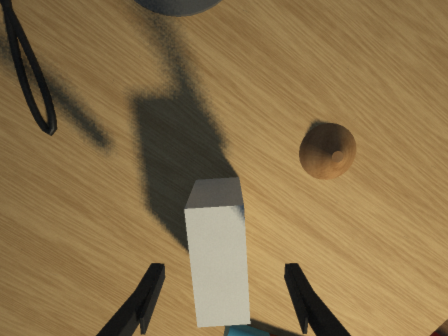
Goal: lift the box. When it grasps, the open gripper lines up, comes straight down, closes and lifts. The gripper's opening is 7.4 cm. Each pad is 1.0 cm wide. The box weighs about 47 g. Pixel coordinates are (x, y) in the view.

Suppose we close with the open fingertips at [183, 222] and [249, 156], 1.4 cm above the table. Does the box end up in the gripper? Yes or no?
No
